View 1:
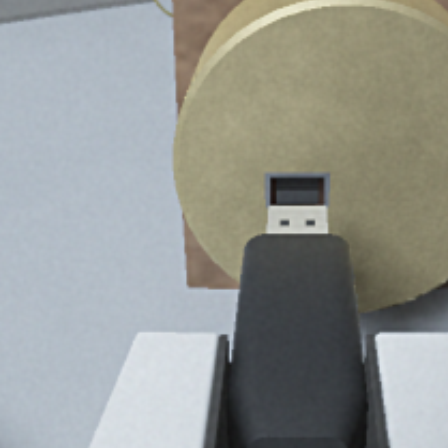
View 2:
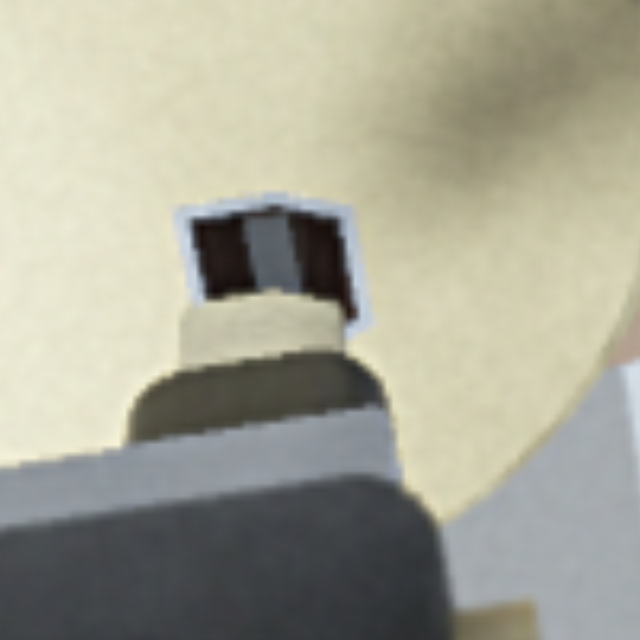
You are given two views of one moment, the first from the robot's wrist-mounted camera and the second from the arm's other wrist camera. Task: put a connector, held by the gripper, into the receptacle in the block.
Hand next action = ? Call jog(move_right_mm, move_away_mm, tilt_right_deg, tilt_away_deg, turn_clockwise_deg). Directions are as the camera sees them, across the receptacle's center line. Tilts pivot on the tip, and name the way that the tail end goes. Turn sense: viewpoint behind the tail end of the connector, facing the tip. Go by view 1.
jog(0.0, 0.1, 0, 0, 0)
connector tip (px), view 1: (297, 227)
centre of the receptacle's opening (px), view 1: (297, 199)
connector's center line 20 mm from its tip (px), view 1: (297, 303)
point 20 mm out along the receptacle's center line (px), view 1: (297, 264)
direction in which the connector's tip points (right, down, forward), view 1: [-0.01, -0.42, 0.91]
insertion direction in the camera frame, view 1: [-0.01, -0.42, 0.91]
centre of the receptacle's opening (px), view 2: (276, 280)
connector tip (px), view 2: (274, 366)
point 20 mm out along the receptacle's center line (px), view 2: (275, 475)
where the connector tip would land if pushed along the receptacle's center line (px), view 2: (274, 280)
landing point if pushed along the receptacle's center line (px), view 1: (297, 198)
